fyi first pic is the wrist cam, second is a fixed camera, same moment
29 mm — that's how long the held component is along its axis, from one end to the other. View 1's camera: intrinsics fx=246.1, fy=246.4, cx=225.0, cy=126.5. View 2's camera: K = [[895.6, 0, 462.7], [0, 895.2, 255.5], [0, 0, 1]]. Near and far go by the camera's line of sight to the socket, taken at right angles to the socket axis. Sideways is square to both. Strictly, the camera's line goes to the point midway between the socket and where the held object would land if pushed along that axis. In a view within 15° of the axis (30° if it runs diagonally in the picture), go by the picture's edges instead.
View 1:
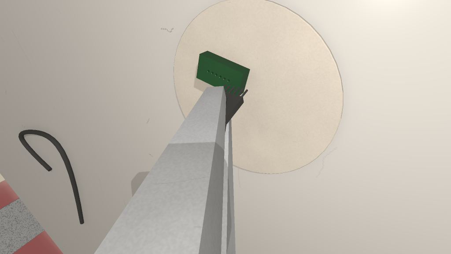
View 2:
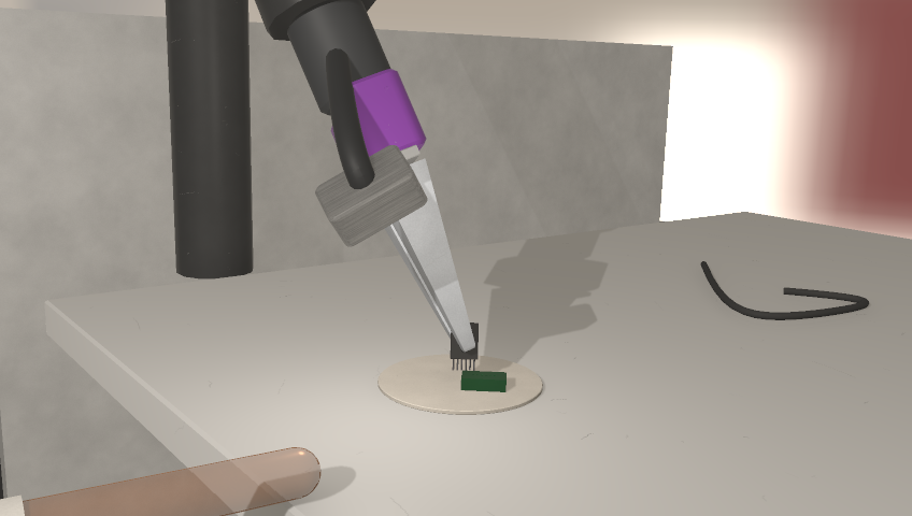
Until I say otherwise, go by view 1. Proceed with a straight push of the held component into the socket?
No. Tilt the held component's back end 12 degrees toward the top of the picture and 14 degrees toward the viewer, pivoting on its leading end. Roll it 14 degrees clockwise, as seen from its back end. Shift the held component 9.9 mm toward the top of the picture and 7.4 mm away from the viewer. Then guide it straight in.
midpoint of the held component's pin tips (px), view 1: (236, 87)
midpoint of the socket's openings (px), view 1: (218, 75)
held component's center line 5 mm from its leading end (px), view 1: (231, 93)
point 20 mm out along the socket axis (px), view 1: (195, 88)
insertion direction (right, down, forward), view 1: [0.51, -0.46, 0.73]
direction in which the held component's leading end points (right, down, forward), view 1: [0.53, -0.68, 0.51]
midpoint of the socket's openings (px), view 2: (484, 375)
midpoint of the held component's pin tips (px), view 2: (463, 370)
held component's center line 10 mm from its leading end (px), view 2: (464, 353)
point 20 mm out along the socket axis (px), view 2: (485, 343)
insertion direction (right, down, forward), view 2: [-0.03, 0.98, 0.21]
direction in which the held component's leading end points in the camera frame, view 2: [-0.03, 0.99, -0.10]
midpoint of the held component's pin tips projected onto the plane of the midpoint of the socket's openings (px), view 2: (463, 374)
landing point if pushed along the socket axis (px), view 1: (238, 85)
